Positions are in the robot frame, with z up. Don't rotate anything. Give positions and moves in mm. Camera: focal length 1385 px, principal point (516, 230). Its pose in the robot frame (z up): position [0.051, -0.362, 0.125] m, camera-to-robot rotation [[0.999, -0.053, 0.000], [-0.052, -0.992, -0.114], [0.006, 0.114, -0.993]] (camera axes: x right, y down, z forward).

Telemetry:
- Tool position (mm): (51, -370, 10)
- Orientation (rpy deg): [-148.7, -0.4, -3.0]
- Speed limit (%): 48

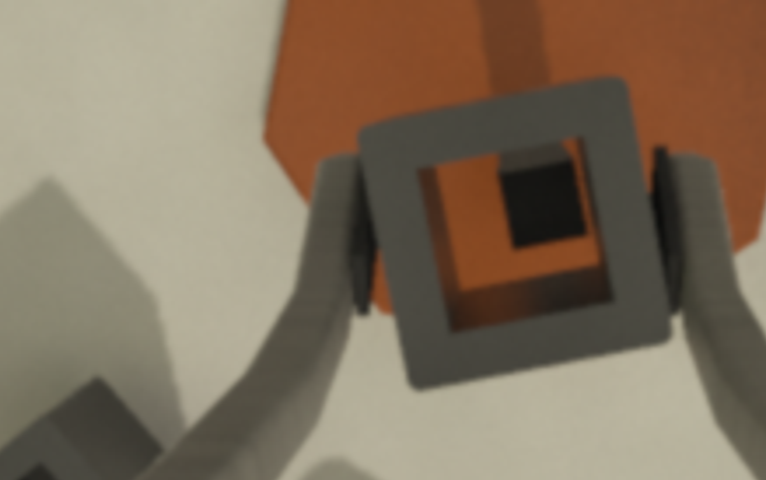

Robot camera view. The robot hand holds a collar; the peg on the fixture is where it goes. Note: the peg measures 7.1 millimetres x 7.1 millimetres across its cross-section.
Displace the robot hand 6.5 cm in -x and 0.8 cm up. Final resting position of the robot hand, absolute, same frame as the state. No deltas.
(-14, -370, 18)
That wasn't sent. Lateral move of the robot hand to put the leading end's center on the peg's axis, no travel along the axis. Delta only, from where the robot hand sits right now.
(2, 0, 0)
